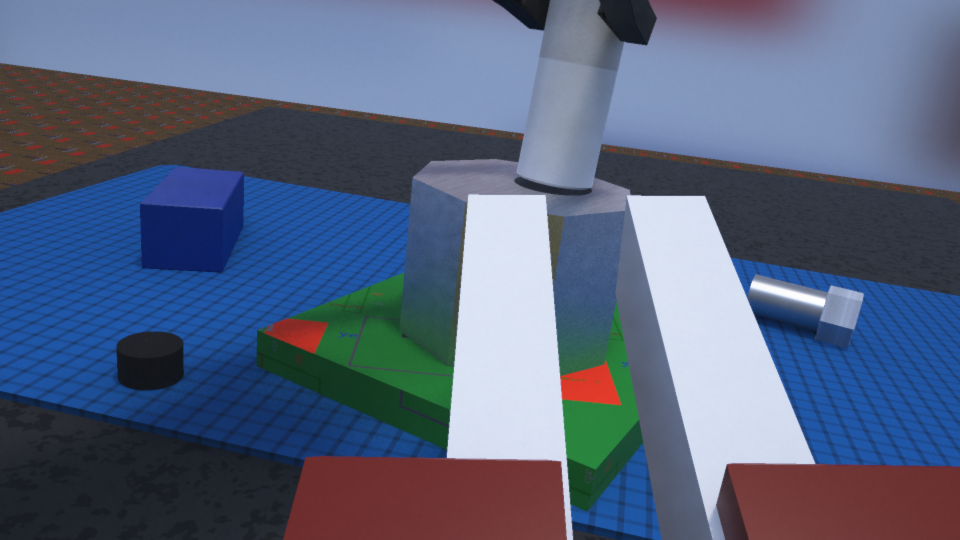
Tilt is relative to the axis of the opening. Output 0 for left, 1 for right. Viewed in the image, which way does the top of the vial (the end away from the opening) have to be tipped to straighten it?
0

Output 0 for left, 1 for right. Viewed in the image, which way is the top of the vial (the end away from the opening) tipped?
1

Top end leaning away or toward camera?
away

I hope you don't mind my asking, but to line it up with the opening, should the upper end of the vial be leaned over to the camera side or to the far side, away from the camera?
Camera side

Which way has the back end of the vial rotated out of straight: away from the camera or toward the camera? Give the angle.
Away from the camera, 4.5°
